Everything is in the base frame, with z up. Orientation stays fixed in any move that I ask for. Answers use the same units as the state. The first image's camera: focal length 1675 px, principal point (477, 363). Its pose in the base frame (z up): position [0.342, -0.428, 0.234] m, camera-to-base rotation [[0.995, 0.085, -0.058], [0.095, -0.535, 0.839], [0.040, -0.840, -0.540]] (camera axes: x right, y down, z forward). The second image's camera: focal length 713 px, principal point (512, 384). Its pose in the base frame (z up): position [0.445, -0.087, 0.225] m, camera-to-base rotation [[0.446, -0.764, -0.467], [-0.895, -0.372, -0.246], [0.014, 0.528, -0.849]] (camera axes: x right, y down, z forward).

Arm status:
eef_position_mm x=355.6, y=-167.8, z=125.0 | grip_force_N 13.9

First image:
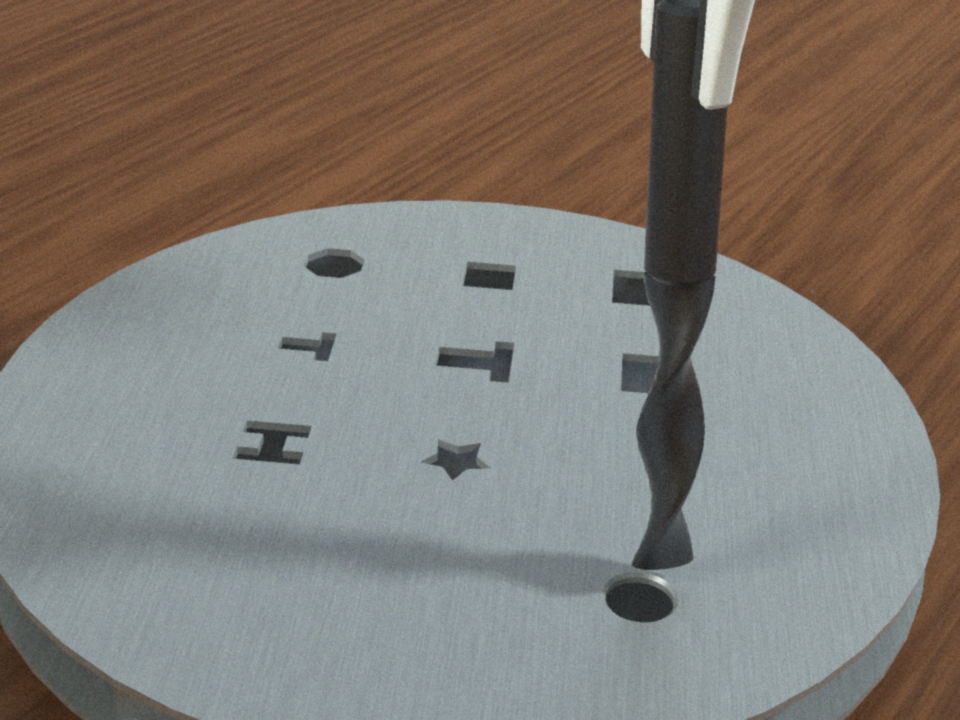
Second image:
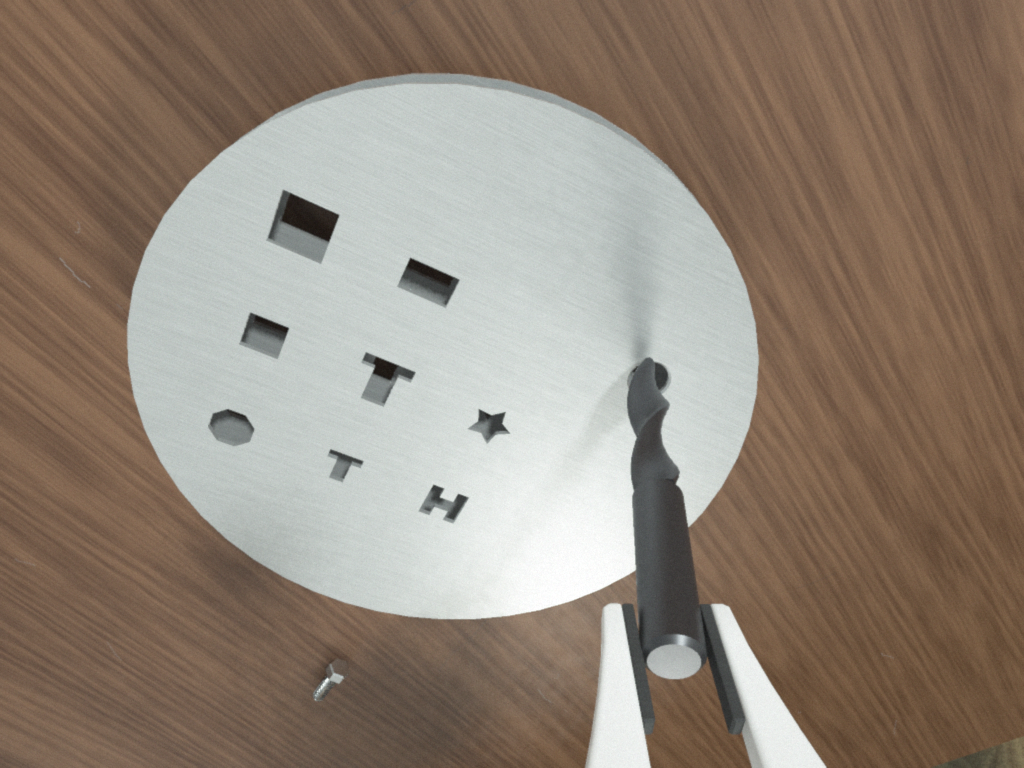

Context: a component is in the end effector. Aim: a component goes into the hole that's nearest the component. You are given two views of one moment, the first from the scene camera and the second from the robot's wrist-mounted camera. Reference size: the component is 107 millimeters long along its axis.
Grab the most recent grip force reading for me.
13.9 N
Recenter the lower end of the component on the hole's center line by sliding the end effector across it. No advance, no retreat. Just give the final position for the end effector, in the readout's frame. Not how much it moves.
x=351.8, y=-172.7, z=125.0
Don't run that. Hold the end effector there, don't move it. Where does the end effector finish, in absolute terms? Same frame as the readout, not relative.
x=355.6, y=-167.8, z=125.0
